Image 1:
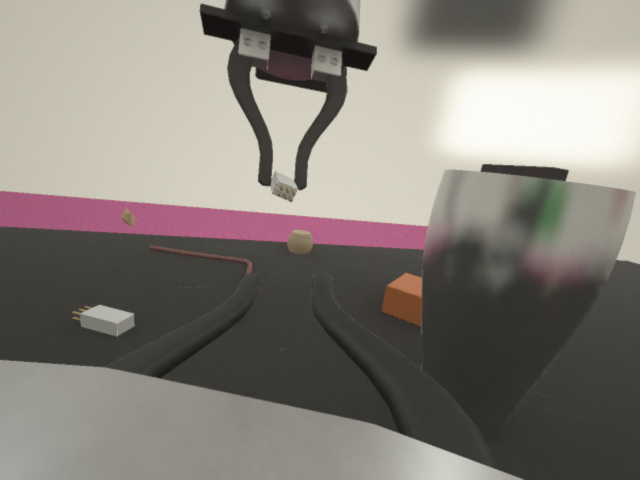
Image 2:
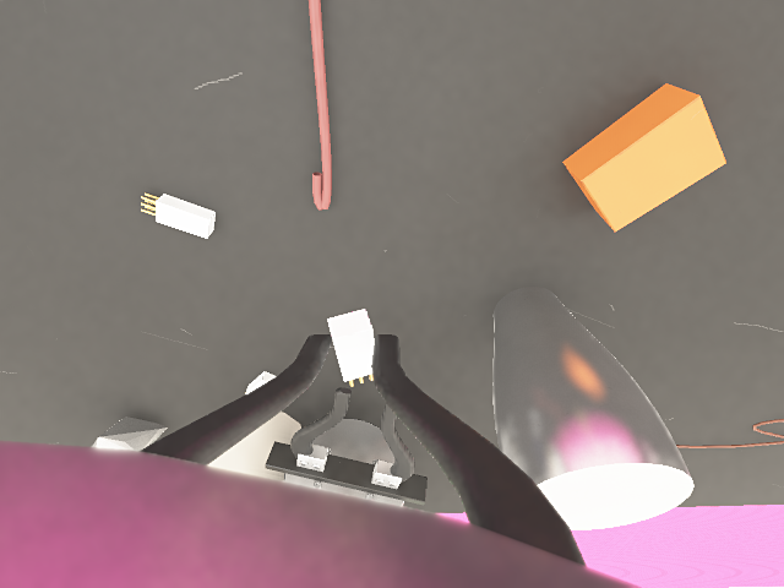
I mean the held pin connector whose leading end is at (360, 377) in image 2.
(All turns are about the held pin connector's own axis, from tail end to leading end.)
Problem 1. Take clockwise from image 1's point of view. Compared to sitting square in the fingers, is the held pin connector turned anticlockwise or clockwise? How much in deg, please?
clockwise, 18°
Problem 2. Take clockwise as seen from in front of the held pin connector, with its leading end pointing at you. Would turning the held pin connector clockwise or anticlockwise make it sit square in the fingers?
anticlockwise
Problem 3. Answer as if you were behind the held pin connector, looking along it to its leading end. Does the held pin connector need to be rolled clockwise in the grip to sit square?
yes
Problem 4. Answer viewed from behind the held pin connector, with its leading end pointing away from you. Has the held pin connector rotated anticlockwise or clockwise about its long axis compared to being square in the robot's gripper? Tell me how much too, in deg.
anticlockwise, 18°
